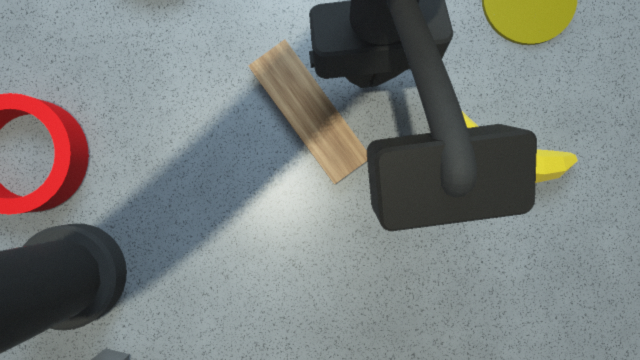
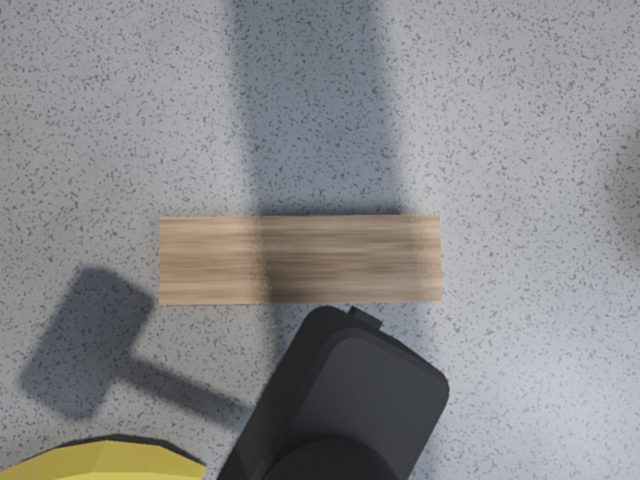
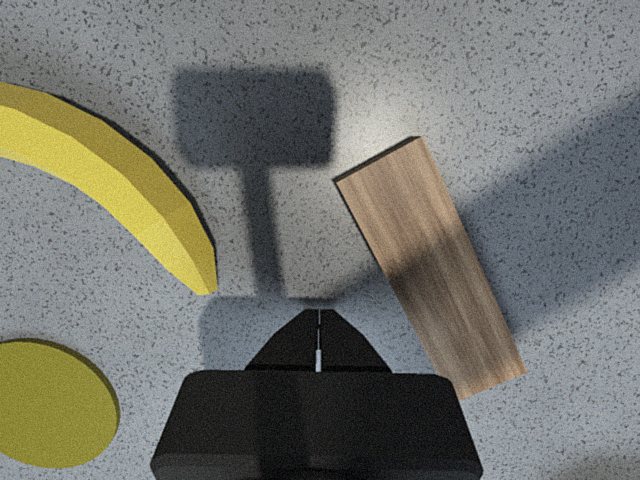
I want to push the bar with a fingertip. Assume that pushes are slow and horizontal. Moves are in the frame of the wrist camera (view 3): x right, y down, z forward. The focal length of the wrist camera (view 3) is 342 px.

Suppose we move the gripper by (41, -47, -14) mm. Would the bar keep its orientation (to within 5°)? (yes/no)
no

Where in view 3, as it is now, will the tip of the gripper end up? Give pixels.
(407, 216)

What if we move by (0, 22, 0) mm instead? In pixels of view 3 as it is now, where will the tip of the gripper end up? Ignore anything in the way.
(319, 356)

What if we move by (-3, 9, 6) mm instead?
(314, 327)
